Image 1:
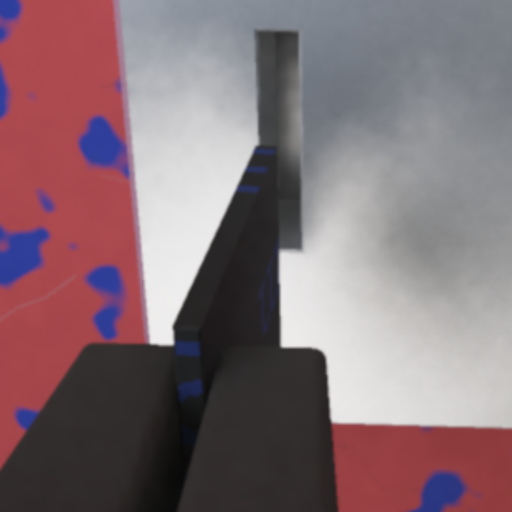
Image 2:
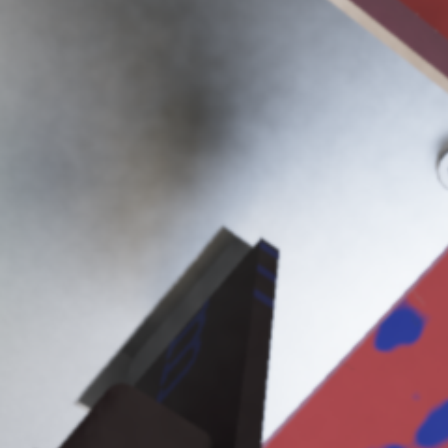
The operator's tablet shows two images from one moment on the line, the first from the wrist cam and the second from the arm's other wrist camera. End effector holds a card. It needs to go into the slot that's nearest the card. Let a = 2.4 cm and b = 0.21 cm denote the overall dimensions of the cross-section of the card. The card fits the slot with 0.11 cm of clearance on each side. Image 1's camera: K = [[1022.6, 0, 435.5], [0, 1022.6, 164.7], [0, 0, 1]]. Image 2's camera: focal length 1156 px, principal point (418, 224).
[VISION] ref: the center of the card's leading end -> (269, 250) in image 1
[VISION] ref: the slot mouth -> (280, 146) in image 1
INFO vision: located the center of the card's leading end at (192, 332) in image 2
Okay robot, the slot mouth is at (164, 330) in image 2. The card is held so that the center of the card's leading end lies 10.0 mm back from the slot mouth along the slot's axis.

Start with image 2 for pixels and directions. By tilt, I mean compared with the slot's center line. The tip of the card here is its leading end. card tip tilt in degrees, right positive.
-2
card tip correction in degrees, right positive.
2
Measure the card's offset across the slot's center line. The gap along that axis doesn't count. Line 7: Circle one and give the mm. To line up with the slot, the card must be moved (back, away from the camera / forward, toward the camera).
Back, away from the camera, 6.9 mm
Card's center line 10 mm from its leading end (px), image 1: (251, 303)
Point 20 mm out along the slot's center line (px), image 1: (251, 235)
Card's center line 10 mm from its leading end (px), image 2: (179, 396)
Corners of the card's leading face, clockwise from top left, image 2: (261, 235), (280, 248), (129, 422), (110, 411)
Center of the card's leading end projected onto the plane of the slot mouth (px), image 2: (206, 280)
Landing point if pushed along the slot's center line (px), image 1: (282, 206)
